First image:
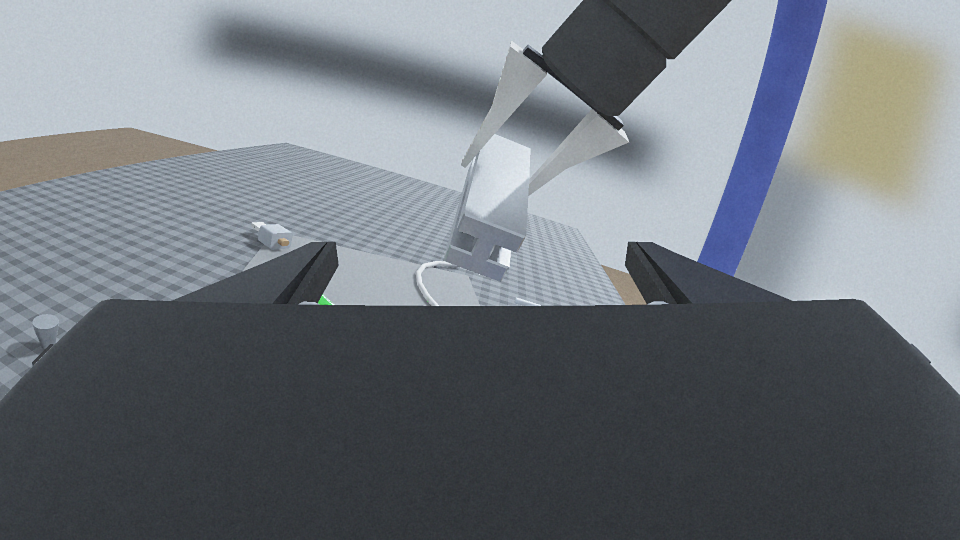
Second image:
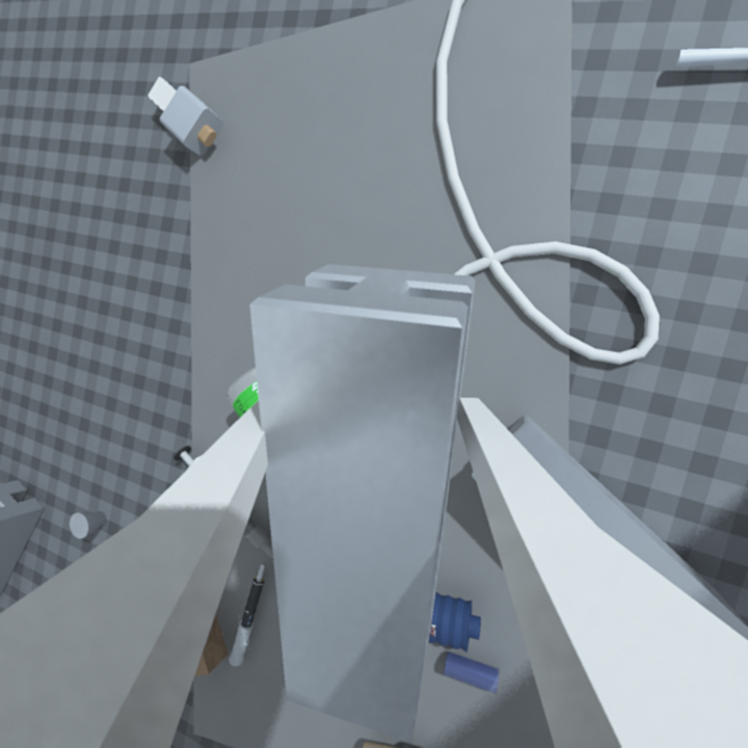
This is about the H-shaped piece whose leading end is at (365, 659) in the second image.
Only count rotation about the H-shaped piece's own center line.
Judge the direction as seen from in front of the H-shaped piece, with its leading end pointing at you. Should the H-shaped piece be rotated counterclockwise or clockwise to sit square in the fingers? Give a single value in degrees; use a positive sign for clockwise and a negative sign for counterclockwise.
15

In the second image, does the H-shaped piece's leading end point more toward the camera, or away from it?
away
